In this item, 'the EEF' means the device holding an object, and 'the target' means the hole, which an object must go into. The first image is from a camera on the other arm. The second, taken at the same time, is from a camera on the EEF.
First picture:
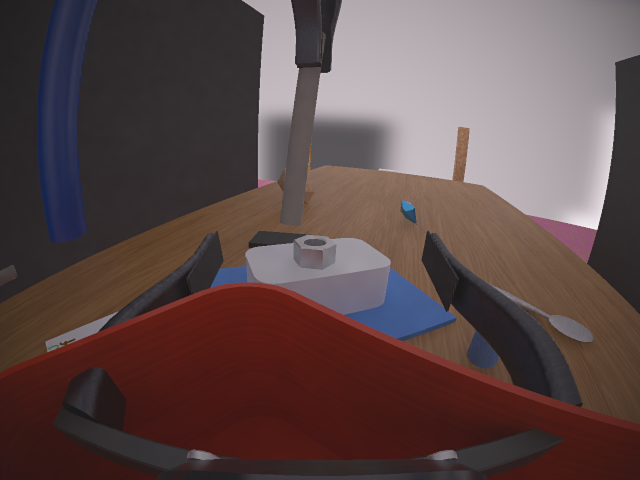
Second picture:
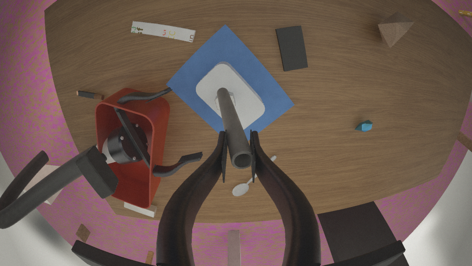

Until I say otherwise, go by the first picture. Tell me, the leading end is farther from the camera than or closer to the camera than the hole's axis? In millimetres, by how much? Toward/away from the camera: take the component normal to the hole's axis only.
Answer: 4 mm farther
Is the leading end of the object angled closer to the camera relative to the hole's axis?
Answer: yes
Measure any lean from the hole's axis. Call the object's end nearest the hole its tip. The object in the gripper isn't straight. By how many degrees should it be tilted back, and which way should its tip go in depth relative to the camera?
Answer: 7°, tip away from the camera
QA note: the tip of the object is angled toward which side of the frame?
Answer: Left
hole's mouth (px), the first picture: (314, 241)
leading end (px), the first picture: (290, 223)
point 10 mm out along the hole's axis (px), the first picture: (315, 225)
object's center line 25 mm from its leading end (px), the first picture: (295, 181)
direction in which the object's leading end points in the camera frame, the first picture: [-0.12, 0.97, 0.23]
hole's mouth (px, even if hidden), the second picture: (225, 102)
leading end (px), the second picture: (222, 93)
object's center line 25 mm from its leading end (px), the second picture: (224, 100)
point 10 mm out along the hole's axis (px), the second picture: (224, 105)
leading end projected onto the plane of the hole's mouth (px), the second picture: (223, 90)
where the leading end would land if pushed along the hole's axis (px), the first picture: (290, 238)
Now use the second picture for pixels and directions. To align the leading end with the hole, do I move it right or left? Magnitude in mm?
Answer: 5 mm right
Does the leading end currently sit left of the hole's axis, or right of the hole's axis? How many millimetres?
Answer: 5 mm left
